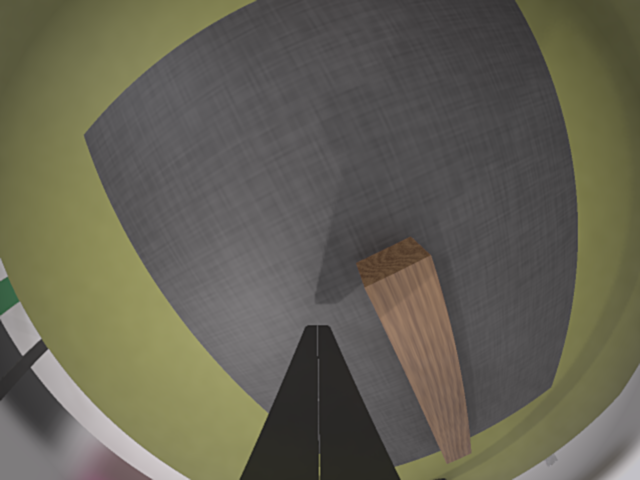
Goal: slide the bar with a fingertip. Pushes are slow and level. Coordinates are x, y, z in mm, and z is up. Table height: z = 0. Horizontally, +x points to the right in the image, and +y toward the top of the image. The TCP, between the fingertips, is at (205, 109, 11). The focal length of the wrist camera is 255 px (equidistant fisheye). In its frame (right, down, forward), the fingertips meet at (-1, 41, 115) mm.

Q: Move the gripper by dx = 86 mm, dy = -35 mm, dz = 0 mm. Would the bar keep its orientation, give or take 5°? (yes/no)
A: no

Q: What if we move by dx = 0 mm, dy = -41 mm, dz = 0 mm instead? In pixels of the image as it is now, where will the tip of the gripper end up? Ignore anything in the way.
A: (318, 382)
